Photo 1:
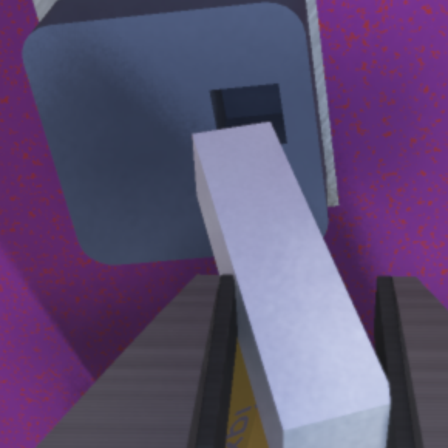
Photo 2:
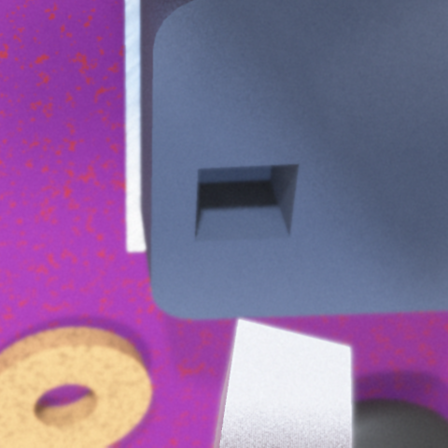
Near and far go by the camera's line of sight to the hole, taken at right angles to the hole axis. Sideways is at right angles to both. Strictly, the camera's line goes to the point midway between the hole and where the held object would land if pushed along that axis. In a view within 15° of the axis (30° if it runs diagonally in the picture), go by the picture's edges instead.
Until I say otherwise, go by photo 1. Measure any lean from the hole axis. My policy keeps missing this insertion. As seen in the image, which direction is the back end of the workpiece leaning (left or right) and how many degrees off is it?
Right, 18 degrees

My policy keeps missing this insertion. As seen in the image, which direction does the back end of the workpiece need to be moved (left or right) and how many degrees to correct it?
Left, 18 degrees

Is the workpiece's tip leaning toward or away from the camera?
It's leaning toward the camera.

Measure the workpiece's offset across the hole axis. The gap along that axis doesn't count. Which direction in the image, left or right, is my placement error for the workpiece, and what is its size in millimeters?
Left, 1.6 mm

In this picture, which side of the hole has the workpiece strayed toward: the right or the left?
It has strayed toward the left.

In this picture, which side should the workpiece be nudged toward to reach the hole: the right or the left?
It should be nudged toward the right.

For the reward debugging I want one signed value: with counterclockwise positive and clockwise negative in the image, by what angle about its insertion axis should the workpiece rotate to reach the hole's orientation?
7°

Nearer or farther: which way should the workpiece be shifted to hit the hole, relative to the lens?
Farther

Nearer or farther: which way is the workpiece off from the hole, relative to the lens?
Nearer

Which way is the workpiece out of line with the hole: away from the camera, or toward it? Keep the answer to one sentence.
It is out of line toward the camera.
